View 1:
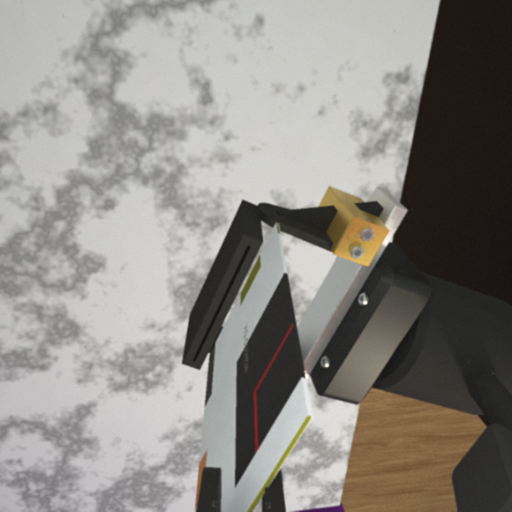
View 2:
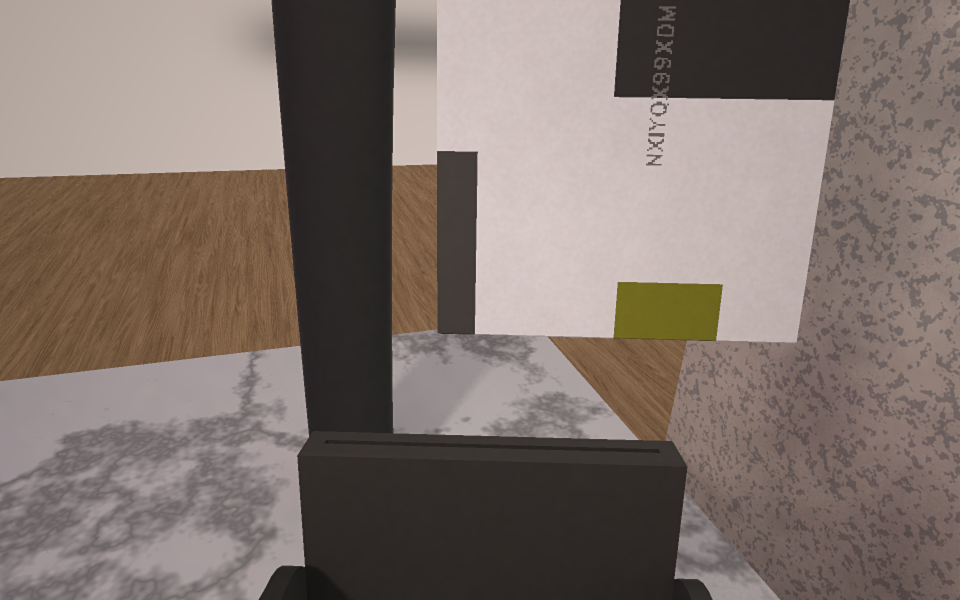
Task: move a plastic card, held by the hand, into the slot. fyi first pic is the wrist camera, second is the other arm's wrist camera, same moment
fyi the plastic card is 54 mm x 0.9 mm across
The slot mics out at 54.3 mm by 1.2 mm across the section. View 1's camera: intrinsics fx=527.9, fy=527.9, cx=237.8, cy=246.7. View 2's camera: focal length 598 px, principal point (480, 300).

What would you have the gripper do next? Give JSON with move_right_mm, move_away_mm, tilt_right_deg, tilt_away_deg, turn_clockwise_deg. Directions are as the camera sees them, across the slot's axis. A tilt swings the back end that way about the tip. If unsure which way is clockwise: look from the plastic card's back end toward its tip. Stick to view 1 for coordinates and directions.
{"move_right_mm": -7.5, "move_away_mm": 16.8, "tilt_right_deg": 0, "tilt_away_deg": 0, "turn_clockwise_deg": 0}

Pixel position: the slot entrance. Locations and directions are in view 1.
(220, 306)

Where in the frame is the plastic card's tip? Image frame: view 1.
(242, 292)

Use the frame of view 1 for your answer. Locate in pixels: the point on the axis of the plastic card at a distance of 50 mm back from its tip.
(242, 392)

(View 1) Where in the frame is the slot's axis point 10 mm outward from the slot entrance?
(219, 320)

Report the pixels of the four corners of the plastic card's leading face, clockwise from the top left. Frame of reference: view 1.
(274, 225), (276, 227), (213, 352), (210, 351)

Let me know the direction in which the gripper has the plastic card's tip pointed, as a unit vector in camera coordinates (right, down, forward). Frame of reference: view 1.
[0.01, -0.41, 0.91]

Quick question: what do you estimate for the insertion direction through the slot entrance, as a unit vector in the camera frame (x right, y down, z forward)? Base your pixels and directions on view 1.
[0.00, -0.41, 0.91]

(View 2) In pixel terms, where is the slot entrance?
(491, 446)

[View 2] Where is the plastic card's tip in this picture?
(614, 337)

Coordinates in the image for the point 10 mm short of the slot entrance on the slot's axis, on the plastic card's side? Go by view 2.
(492, 389)

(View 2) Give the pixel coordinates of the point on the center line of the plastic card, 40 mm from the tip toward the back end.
(636, 56)

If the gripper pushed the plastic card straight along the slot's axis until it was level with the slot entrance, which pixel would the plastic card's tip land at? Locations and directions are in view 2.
(605, 451)

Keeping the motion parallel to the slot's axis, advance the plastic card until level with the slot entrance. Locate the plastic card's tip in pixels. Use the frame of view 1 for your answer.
(241, 266)
